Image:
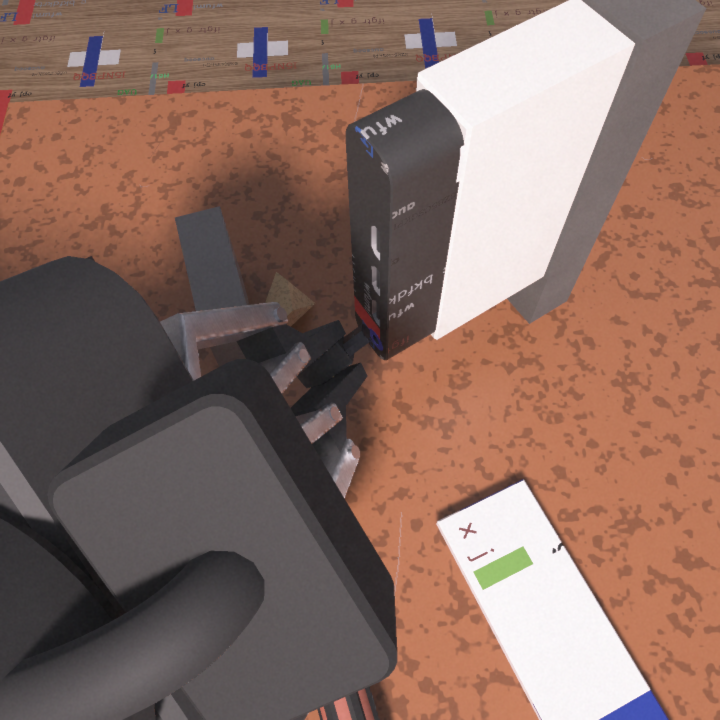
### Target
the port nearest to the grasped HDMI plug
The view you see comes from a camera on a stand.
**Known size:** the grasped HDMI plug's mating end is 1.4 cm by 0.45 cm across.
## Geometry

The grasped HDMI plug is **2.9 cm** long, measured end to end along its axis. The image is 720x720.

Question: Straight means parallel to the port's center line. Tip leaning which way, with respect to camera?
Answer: Toward the camera.
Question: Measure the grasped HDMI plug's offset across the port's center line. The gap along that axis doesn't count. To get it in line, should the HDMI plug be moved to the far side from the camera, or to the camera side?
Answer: To the far side from the camera, 3.5 mm.
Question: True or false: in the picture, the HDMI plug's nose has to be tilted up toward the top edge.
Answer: False
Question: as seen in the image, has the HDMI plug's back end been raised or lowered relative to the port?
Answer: it's been lowered.
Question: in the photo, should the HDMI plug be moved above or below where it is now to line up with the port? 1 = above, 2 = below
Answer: 1
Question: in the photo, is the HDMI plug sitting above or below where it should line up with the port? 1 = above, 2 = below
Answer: 2
